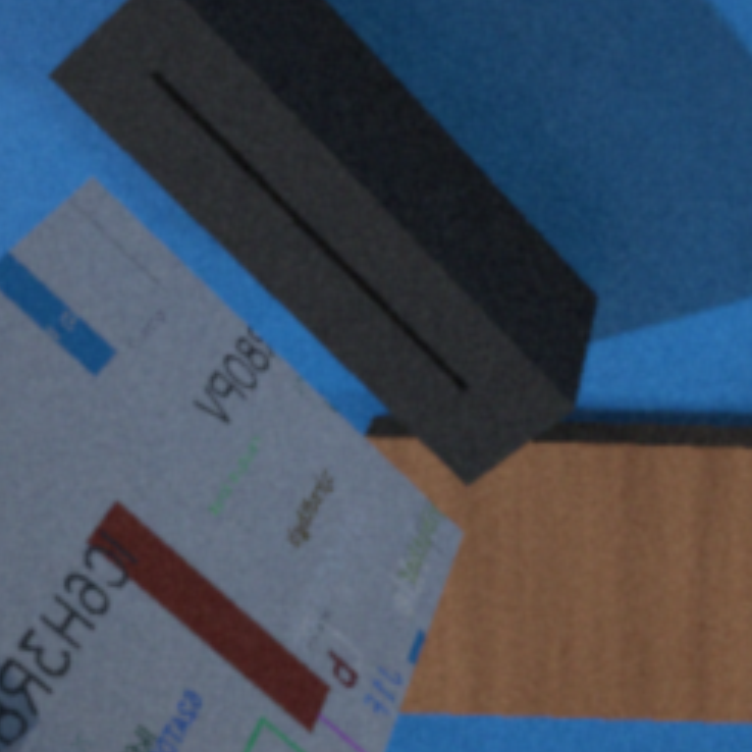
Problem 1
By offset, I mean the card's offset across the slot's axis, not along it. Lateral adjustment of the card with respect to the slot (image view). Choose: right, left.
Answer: Left
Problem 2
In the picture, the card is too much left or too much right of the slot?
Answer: Too much right
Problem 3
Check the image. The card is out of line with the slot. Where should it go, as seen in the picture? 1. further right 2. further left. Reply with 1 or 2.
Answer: 2
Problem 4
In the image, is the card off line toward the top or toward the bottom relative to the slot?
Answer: Toward the bottom
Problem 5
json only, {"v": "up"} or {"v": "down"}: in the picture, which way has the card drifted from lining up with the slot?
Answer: {"v": "down"}
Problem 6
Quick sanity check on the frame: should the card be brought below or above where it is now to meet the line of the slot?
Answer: Above
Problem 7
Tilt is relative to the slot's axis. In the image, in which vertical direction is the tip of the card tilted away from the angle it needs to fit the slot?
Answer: Up
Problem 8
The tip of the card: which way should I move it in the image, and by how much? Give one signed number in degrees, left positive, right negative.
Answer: 3°
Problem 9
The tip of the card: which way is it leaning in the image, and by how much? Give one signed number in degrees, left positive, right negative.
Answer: -3°
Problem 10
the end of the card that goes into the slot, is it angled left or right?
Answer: right
